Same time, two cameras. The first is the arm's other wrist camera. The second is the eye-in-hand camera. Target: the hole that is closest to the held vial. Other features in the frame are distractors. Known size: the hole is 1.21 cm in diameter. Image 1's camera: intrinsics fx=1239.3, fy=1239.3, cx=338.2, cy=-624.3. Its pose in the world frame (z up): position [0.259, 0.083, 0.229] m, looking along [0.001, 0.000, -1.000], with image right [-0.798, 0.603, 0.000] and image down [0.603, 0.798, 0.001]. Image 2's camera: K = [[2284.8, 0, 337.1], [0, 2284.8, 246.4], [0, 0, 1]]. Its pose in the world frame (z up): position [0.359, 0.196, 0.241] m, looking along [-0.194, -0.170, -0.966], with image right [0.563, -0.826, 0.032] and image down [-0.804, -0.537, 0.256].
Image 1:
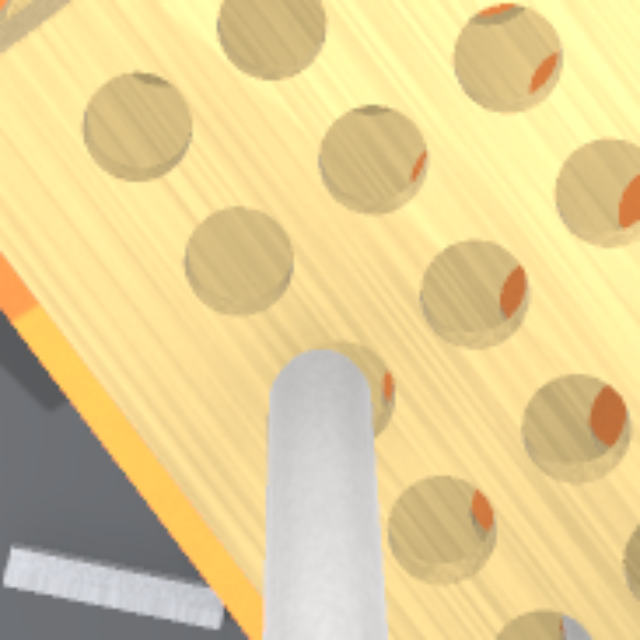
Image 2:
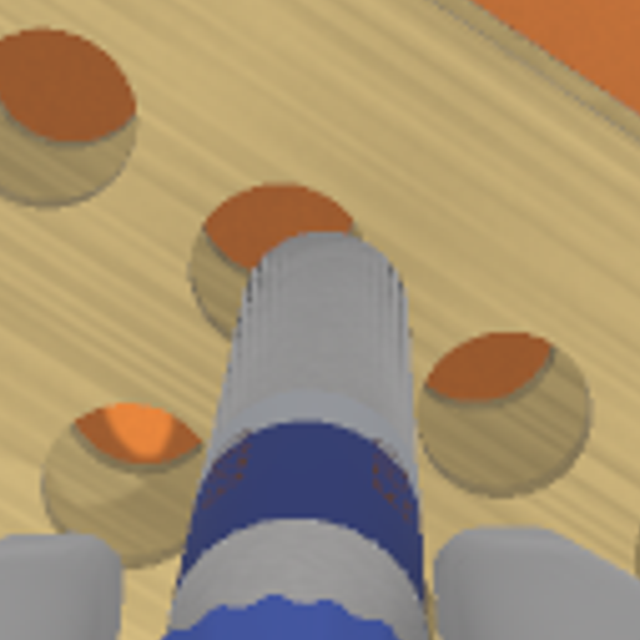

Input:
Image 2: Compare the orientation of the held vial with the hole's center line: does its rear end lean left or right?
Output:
Left
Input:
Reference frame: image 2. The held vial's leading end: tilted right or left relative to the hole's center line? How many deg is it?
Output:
3° right
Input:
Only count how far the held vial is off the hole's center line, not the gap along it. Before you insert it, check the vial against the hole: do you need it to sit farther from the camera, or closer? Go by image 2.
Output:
Closer
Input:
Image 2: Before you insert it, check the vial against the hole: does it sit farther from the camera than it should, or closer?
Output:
Farther
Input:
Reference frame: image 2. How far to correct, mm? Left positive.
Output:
3 mm
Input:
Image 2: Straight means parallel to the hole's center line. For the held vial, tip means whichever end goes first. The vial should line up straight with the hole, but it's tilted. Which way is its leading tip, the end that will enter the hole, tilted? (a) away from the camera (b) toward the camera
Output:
a
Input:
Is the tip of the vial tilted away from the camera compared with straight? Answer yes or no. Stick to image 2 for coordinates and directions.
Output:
yes
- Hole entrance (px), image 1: [340, 396]
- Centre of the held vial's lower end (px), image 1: [319, 393]
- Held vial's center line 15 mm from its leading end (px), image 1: [323, 529]
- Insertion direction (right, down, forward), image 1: [0.00, 0.00, 1.00]
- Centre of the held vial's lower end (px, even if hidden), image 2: [325, 308]
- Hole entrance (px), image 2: [279, 270]
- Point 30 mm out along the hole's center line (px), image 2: [283, 418]
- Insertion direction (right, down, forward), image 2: [-0.03, -0.26, 0.97]
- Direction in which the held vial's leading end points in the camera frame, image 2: [0.02, -0.23, 0.97]
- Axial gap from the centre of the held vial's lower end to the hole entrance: 3 mm
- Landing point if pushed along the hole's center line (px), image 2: [324, 296]
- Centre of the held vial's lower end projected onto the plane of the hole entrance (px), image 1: [320, 371]
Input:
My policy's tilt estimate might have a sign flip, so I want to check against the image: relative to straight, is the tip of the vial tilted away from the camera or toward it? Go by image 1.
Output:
The tip is tilted toward the camera.
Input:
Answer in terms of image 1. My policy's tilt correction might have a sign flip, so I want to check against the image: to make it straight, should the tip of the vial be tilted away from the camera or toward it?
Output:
The tip should be tilted away from the camera.
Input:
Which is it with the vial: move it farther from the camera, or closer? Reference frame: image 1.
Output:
Move it farther from the camera, 3 mm.
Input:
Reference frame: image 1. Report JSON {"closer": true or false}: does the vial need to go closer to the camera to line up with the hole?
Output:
{"closer": false}
